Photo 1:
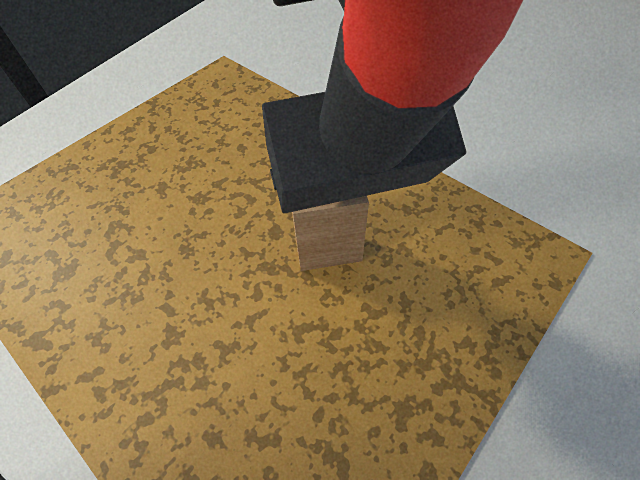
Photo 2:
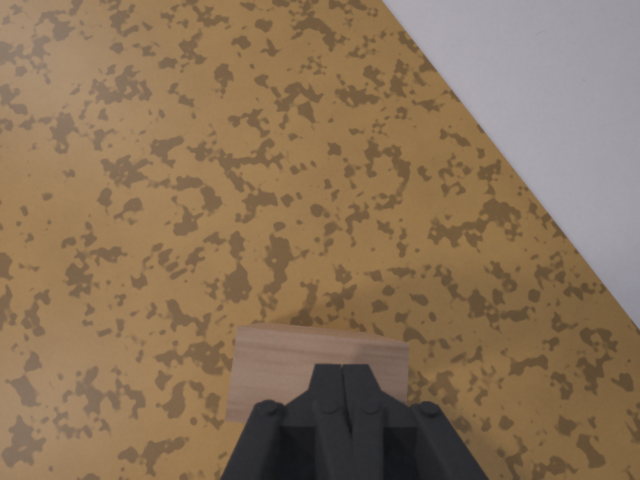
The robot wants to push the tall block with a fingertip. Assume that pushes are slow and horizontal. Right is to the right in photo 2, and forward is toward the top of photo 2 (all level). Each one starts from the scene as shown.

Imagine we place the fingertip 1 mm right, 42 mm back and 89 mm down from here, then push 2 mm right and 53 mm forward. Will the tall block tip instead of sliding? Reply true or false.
false

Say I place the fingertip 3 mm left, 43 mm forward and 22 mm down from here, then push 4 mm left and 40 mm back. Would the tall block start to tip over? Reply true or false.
true

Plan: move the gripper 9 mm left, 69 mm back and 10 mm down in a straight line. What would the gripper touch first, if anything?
Nothing
